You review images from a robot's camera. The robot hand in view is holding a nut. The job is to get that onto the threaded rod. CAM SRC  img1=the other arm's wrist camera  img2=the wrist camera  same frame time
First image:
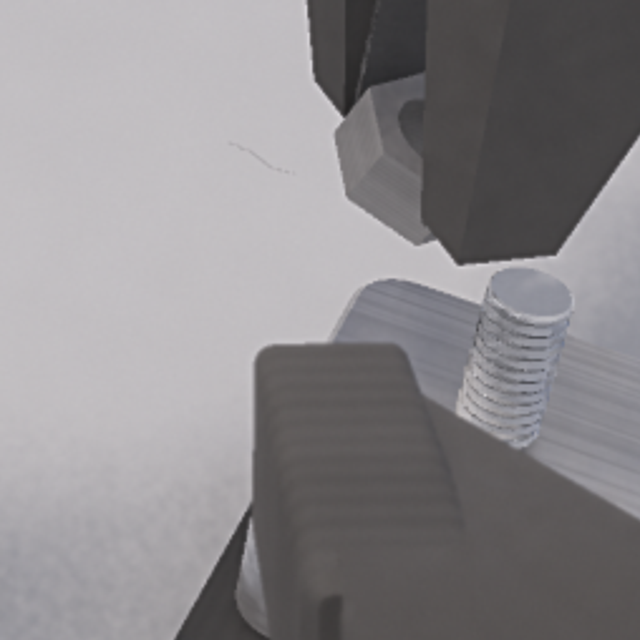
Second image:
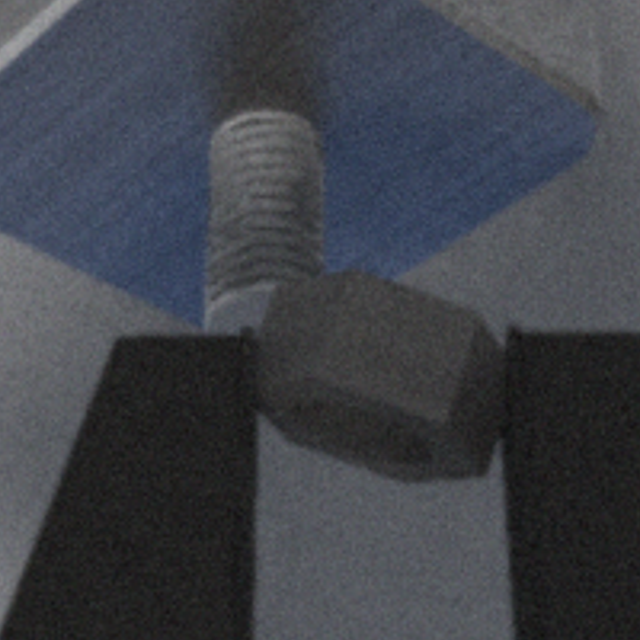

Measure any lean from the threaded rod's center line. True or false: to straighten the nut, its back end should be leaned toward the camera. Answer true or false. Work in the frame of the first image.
false

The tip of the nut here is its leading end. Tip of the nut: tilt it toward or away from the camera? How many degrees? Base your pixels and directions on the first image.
Toward, 9°

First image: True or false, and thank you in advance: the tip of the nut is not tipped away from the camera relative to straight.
False

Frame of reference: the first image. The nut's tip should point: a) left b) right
b

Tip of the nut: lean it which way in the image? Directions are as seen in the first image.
Right

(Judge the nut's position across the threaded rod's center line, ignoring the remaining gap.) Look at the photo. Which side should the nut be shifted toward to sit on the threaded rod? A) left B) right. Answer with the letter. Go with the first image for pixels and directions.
B
